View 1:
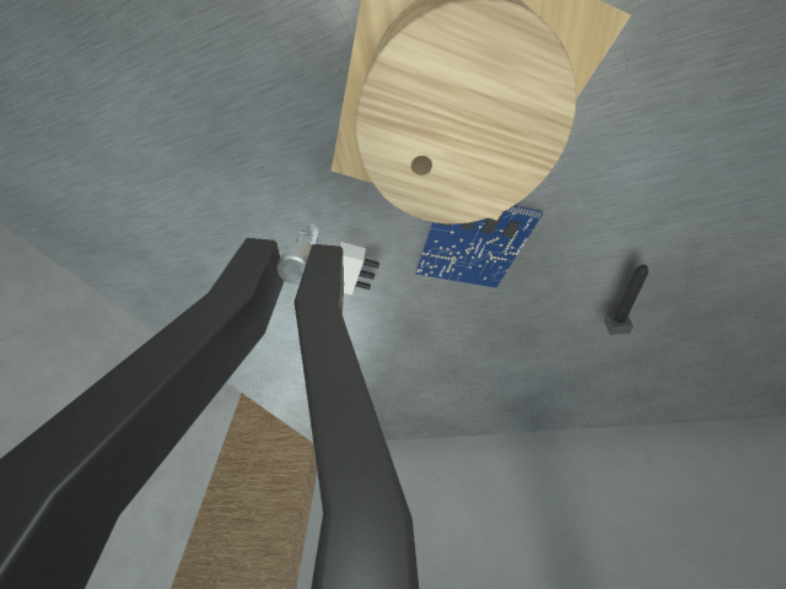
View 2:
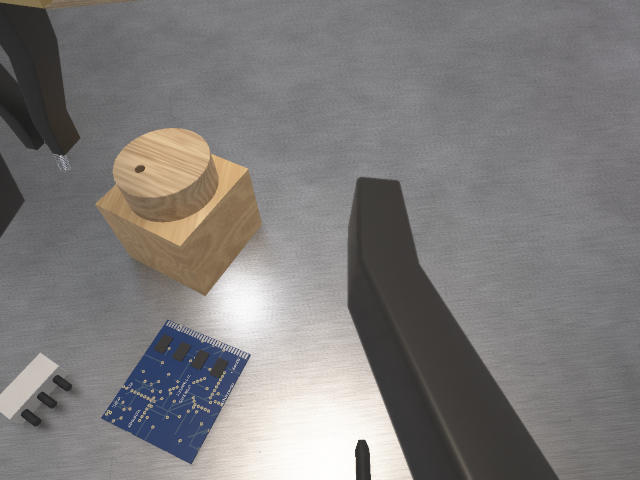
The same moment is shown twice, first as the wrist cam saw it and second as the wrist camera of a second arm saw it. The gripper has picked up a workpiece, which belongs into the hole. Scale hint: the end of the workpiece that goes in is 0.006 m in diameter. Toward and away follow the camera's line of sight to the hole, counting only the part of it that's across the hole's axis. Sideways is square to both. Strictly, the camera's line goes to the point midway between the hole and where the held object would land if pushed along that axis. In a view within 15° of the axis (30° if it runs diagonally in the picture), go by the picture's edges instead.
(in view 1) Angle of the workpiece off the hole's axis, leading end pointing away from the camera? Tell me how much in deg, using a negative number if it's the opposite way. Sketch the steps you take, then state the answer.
Leading end at [311, 232]
20 mm back along its center line: [295, 265]
If it were straight, that would be at [296, 276]
The difference has a component of 9.4 px toward the camera
At about 2.46 px/mm, that's 9.4 / 2.46 = 3.8 mm
Its tail end leans asin(3.8 / 20) = 11° that way, so its leading end points away from the camera
Final answer: 11
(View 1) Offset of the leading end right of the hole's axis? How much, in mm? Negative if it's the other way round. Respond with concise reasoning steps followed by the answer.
Leading end at [311, 232], hole at [421, 166]
Gap along the axis ≈ 11.3 mm
Pushed straight in, it lands at [318, 211]
Its miss has a component of 93.6 px left
Scale that way ≈ 3.12 px/mm
Offset = 93.6 / 3.12 = 30.0 mm
Final answer: -30.0
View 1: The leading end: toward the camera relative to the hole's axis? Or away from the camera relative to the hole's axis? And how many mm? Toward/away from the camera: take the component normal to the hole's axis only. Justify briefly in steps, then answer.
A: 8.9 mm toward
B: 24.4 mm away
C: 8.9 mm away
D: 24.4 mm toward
View 1: leading end at [311, 232], hole at [421, 166]
View 2: leading end at [65, 168], hole at [139, 168]
Let g be the gap along the axis, d the offset away from view 1's camera, and s the offset to the right in view 1
s ≈ -30.0 mm
In view 1 it looks 18.3 mm out along the axis: 0.47 g + 0.85 d + 0.26 s = 18.3
In view 2 it looks 15.9 mm out along the axis: 0.76 g - 0.37 d - 0.54 s = 15.9
Solving: g = 11.5 mm, d = 24.4 mm
Final answer: B
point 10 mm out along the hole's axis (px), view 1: [422, 183]
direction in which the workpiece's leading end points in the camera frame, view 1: [0.03, -0.62, 0.79]
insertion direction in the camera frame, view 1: [0.05, -0.75, 0.65]
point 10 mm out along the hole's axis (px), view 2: [133, 156]
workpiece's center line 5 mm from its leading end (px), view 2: [62, 161]
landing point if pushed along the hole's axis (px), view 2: [74, 182]
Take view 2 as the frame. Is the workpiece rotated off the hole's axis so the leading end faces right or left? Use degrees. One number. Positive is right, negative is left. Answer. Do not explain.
-9
